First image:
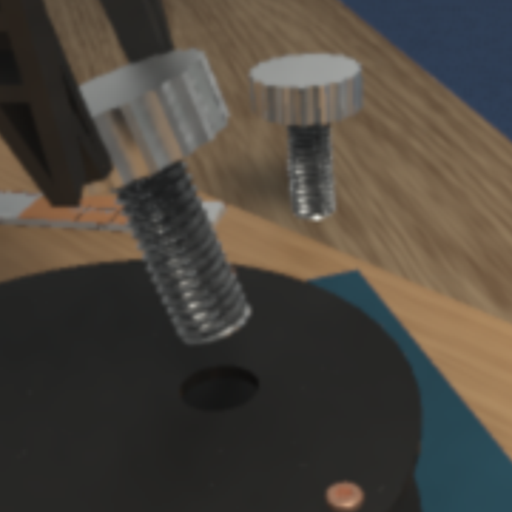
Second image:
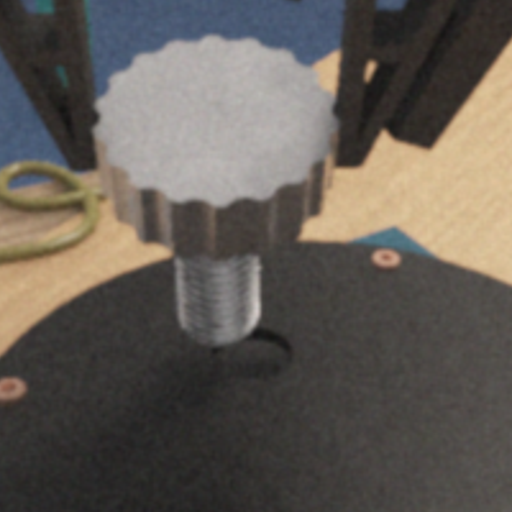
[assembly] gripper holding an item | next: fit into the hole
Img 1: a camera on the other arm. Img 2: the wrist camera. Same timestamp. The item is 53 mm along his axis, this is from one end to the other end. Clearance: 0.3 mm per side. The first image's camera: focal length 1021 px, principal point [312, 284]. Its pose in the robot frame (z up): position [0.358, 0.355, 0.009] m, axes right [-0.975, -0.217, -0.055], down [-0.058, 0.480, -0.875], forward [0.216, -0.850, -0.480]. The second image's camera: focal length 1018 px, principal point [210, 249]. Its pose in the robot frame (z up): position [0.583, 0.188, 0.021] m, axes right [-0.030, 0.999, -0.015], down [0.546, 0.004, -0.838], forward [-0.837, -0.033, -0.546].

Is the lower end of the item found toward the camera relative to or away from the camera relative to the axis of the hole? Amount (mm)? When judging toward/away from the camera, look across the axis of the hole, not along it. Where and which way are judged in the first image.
away, 7 mm
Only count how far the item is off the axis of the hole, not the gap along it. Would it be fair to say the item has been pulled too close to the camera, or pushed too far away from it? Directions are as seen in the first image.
pushed
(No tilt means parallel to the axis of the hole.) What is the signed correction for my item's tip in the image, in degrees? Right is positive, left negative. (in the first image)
-16°
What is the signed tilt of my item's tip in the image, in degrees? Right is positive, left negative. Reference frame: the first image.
16°
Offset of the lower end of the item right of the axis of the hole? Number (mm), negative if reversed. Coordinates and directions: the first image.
1
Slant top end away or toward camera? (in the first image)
toward
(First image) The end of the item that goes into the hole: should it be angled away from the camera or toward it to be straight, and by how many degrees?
Away from the camera, 6°
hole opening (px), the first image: [219, 387]
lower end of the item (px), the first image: [216, 325]
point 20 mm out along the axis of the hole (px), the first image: [209, 304]
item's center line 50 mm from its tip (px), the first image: [114, 104]
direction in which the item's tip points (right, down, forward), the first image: [0.34, 0.85, 0.40]
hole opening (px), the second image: [252, 352]
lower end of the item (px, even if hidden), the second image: [218, 314]
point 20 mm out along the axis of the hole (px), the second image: [253, 271]
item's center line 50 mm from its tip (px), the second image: [216, 128]
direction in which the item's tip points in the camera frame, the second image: [0.01, 0.64, 0.77]
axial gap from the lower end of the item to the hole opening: 11 mm
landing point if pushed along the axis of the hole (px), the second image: [218, 357]
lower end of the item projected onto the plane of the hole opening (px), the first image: [221, 369]
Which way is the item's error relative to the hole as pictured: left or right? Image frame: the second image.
Left
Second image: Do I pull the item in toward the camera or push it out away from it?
Push it out away from the camera, 2 mm.
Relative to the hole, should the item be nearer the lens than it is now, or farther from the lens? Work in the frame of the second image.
Farther
